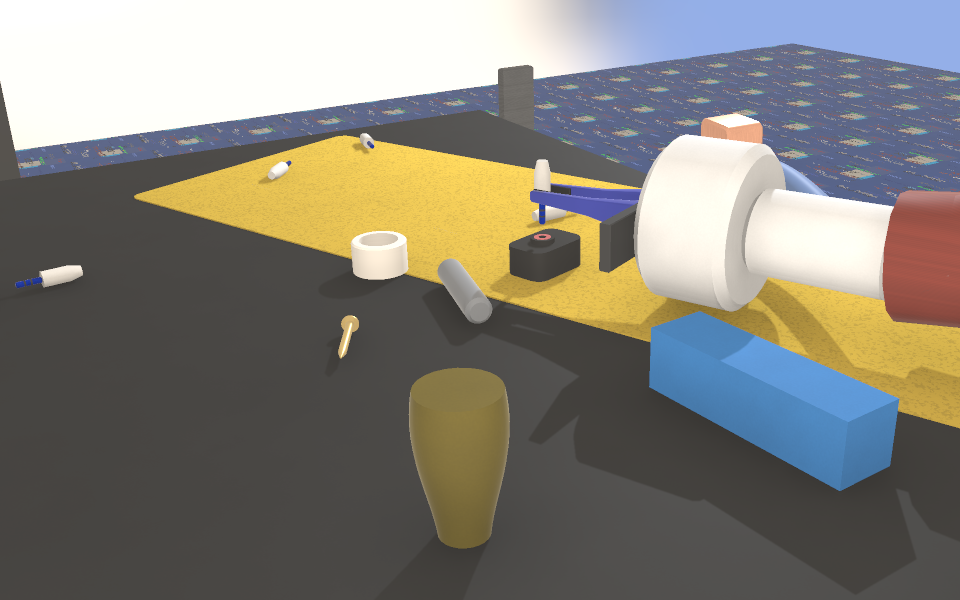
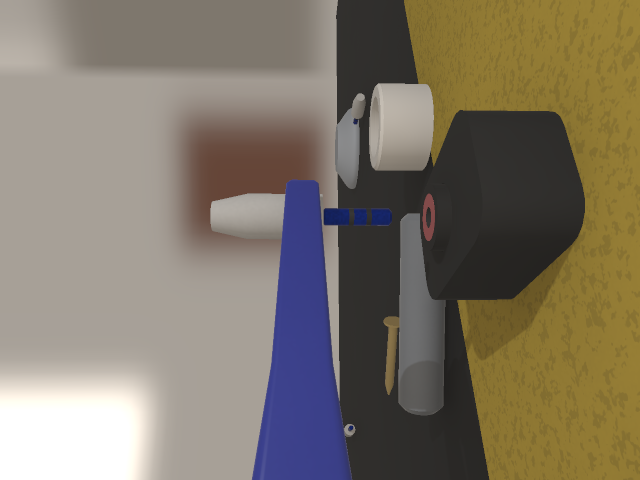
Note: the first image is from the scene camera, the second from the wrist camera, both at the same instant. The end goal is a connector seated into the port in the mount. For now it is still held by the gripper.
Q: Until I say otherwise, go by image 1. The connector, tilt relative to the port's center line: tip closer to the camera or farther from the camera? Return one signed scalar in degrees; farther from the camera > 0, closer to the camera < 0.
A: 0
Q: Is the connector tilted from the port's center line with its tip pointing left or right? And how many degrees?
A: Left, 1 degree
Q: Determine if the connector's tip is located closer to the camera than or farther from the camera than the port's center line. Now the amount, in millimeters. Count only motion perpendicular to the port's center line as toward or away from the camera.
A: 0.0 mm
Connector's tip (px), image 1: [542, 223]
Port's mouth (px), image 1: [542, 236]
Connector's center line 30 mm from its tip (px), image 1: [542, 171]
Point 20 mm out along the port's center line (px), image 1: [542, 202]
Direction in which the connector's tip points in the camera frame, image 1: [0.02, 0.92, 0.38]
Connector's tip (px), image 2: [391, 217]
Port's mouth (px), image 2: [428, 217]
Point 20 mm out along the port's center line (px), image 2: [330, 217]
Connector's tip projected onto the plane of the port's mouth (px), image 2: [428, 217]
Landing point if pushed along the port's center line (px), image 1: [542, 236]
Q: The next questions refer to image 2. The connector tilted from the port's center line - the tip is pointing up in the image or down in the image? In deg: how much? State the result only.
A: 0 degrees
